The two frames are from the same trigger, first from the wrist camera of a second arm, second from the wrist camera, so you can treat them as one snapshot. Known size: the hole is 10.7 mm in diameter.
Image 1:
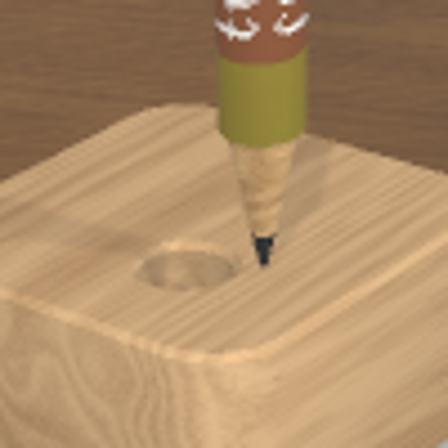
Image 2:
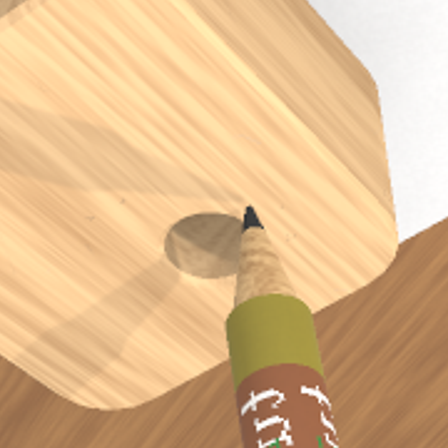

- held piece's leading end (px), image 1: (263, 264)
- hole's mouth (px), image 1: (185, 264)
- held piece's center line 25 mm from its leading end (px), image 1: (261, 52)
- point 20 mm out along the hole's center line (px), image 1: (185, 90)
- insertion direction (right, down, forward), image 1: [0.05, 0.78, 0.62]
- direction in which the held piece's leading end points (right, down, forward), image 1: [0.08, 0.71, 0.70]
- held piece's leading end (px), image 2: (249, 208)
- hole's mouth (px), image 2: (210, 251)
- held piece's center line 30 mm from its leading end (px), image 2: (286, 423)
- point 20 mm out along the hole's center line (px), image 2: (213, 382)
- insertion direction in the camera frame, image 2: [-0.11, -0.76, 0.64]
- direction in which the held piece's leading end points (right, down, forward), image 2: [-0.20, -0.78, 0.59]
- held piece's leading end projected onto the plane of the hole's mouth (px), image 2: (249, 202)
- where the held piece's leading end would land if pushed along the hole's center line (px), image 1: (263, 273)

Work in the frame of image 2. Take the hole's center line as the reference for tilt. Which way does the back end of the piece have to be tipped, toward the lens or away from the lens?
Toward the lens

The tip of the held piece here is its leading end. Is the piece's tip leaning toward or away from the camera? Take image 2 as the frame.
It's leaning toward the camera.

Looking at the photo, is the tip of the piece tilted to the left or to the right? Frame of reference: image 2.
To the left.

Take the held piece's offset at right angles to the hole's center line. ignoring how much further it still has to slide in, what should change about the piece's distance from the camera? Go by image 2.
make it farther
